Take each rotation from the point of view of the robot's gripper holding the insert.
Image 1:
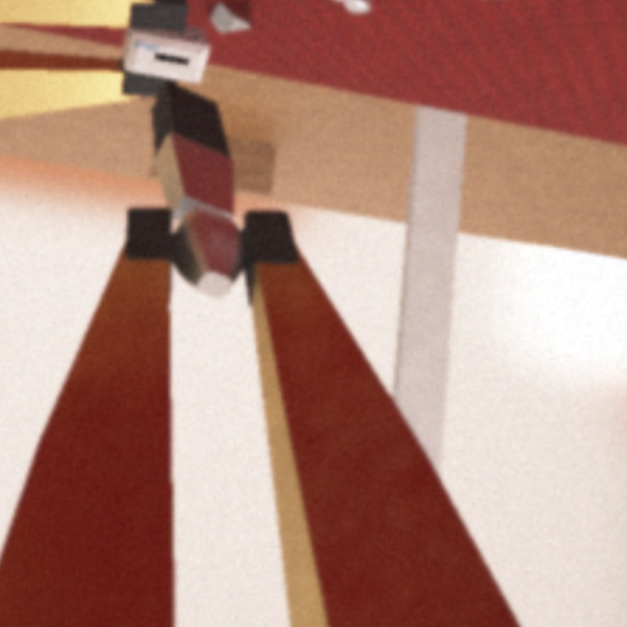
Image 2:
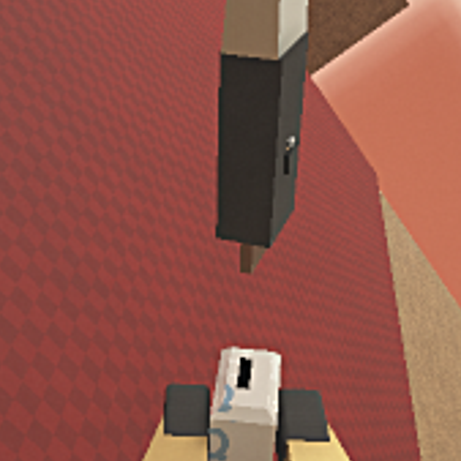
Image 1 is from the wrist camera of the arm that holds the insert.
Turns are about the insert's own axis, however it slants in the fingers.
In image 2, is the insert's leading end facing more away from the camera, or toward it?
away

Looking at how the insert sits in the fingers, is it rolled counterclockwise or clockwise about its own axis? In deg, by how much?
clockwise, 25.0 deg

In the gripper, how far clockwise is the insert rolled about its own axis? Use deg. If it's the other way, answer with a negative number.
25.0
